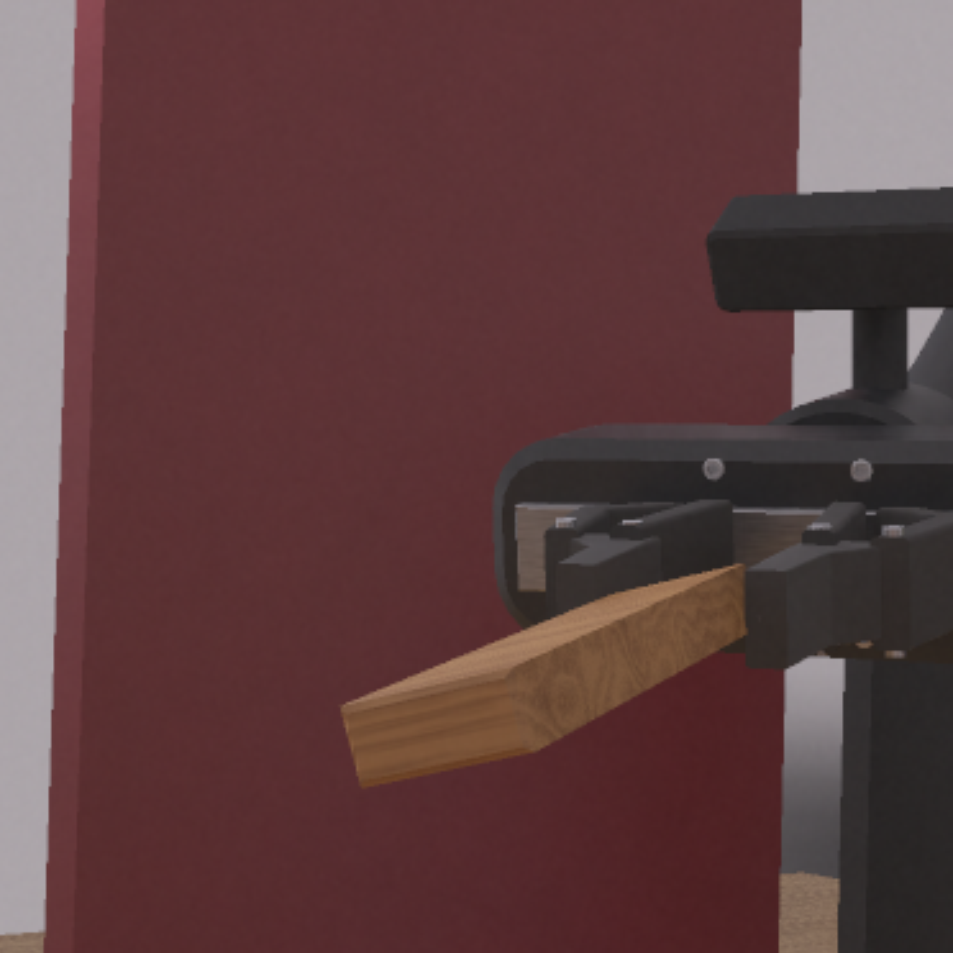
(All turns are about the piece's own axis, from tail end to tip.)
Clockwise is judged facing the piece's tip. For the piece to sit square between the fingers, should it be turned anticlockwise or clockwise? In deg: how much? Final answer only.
14 degrees clockwise
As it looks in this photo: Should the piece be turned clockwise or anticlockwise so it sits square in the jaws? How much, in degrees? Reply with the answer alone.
14 degrees clockwise
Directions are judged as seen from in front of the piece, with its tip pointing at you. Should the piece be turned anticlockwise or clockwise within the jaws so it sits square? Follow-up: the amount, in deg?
14 degrees clockwise
